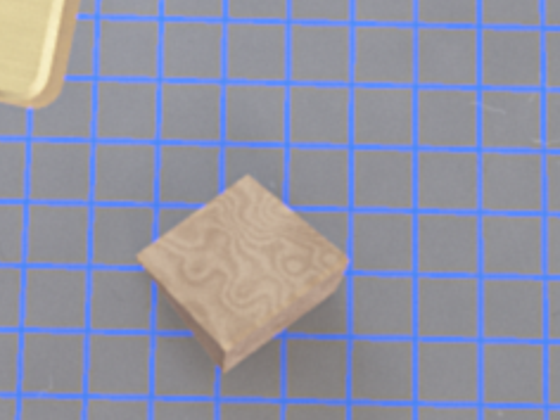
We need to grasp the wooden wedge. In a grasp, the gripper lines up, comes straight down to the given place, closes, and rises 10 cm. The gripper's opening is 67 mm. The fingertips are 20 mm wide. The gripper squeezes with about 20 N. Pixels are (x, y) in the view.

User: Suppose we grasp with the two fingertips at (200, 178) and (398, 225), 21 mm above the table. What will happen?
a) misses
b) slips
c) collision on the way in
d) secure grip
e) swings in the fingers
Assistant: b
